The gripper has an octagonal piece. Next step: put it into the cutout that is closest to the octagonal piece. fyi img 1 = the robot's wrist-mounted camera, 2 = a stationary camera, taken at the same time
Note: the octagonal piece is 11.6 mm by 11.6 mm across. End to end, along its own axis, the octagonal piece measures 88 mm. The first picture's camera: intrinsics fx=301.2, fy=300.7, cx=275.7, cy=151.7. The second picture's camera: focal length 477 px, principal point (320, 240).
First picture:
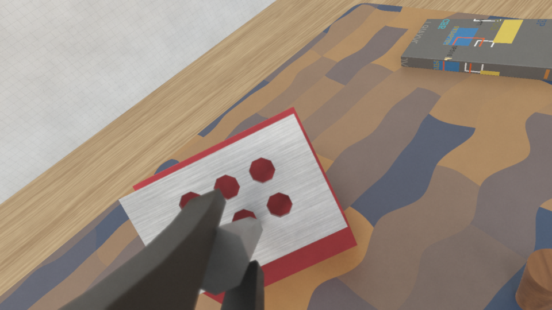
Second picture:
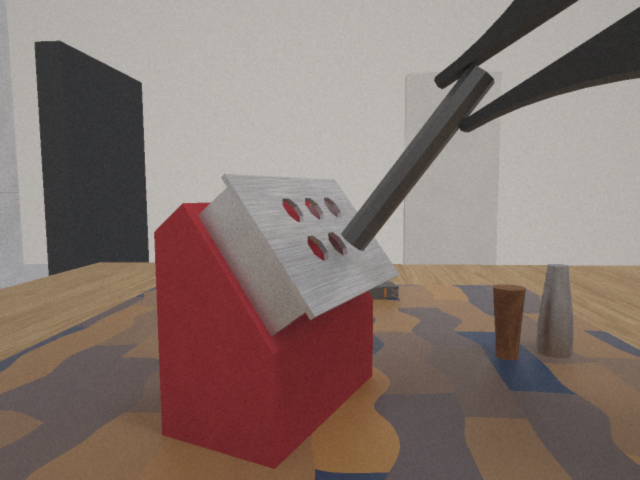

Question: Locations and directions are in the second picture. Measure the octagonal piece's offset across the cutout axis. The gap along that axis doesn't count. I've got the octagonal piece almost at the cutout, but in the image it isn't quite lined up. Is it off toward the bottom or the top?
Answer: bottom
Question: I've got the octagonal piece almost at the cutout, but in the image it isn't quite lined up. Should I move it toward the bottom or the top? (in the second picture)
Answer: top
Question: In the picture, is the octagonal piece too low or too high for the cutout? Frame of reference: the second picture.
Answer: It's too low in the picture.
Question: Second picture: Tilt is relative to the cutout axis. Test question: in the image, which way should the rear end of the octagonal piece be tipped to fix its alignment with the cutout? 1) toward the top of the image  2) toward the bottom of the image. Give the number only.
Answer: 2
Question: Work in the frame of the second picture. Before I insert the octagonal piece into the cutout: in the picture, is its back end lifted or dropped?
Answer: Lifted
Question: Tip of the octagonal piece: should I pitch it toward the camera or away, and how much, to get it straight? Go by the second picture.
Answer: Away, 12.3°
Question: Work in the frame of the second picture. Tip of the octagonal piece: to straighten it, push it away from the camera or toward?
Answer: Away
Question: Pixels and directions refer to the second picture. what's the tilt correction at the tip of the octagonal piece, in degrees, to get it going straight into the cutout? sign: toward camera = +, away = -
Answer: -12.3°
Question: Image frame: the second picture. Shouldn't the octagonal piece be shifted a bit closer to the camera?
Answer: Yes
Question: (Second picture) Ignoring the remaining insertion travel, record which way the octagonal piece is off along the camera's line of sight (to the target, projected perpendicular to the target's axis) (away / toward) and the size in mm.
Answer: Away, 1.2 mm
